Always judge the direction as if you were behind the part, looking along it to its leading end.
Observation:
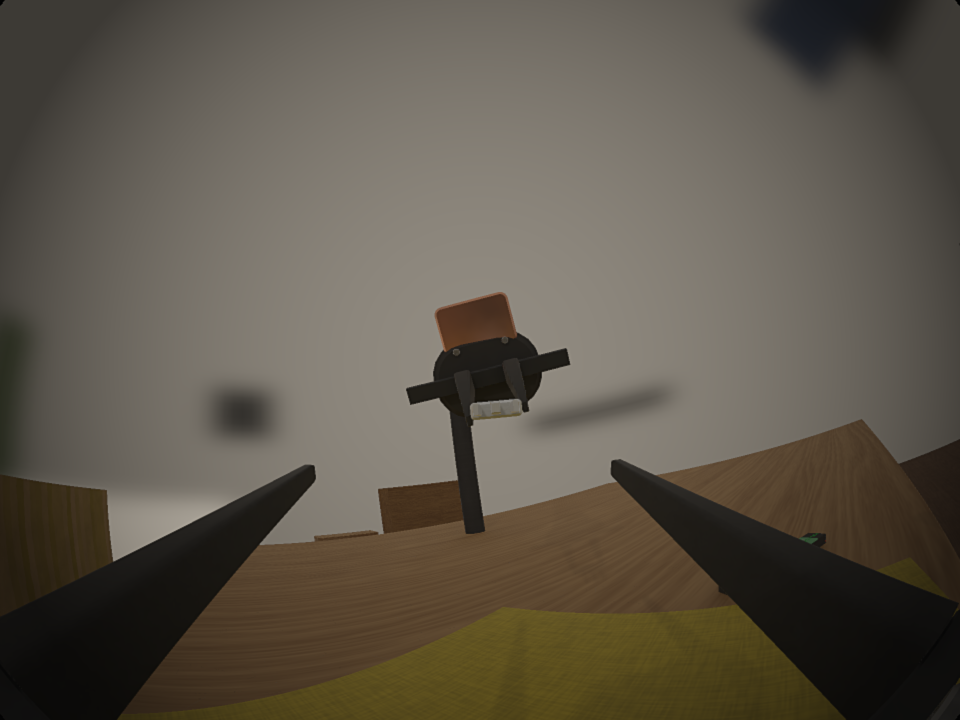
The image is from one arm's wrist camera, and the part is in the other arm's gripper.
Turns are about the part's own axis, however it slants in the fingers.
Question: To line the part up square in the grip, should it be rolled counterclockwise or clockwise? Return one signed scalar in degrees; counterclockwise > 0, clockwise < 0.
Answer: -9
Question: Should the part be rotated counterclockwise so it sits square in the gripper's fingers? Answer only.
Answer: No
